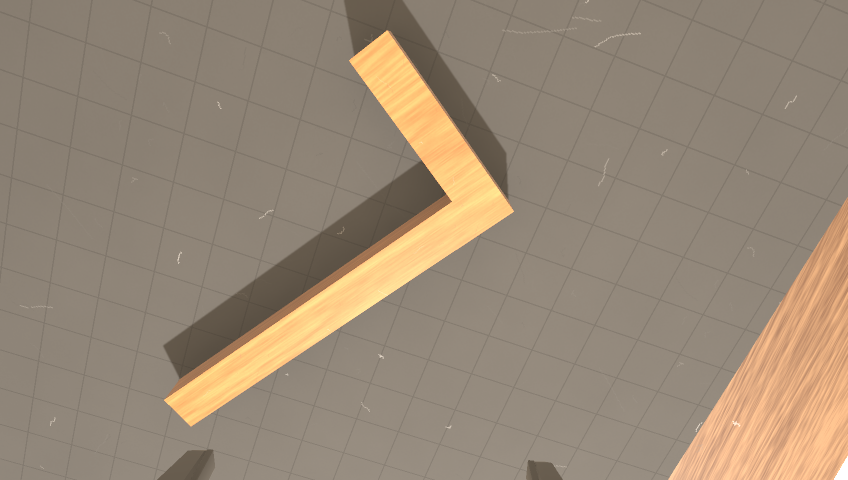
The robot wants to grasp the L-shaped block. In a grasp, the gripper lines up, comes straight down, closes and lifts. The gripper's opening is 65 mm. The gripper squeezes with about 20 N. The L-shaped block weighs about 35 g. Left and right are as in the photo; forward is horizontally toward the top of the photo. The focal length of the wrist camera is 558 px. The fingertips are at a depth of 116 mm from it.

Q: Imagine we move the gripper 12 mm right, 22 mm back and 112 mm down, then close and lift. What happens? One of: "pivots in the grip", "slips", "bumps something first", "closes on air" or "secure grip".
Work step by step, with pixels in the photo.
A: Open fingertips: [351, 309] and [509, 315]
Their height above the table: 8 mm
Way in: a finger hits the L-shaped block at [348, 321].
Answer: bumps something first

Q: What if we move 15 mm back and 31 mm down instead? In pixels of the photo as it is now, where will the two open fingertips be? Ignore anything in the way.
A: [264, 422] and [504, 430]

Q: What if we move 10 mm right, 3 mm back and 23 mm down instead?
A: [290, 401] and [551, 410]

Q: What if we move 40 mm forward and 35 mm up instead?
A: [74, 395] and [590, 413]

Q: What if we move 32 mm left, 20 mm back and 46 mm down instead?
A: [172, 401] and [389, 409]
